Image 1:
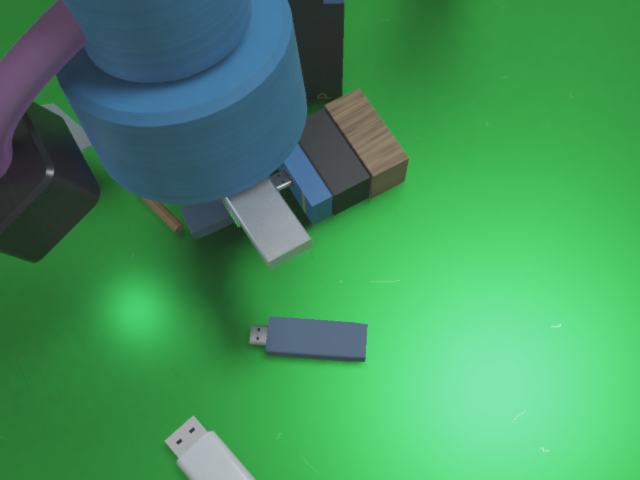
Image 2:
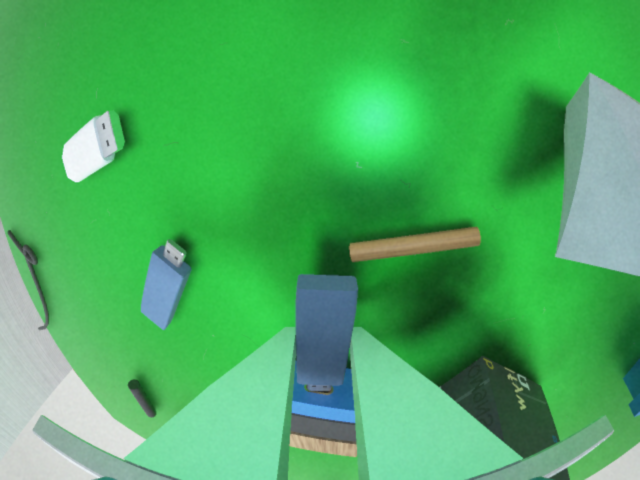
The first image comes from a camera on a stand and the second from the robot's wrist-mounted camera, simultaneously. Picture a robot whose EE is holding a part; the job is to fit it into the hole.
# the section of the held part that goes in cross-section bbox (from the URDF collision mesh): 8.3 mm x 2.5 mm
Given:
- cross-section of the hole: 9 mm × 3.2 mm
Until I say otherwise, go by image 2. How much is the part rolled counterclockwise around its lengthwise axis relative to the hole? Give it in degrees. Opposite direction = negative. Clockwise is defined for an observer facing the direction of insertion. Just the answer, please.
11
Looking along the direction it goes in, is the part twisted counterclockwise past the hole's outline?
Yes.
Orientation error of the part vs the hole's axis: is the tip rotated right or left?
left
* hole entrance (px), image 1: (289, 177)
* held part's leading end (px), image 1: (288, 177)
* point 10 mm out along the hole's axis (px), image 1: (268, 188)
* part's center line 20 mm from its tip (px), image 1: (245, 197)
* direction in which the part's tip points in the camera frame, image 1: [0.89, -0.43, 0.18]
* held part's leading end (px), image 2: (319, 388)
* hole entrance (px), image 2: (318, 388)
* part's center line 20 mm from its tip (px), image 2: (322, 353)
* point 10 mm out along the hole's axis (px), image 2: (318, 372)
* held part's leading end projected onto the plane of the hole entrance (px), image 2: (319, 388)
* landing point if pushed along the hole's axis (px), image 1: (288, 177)
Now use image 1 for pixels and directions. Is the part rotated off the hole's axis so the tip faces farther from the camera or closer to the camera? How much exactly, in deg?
1 degree closer
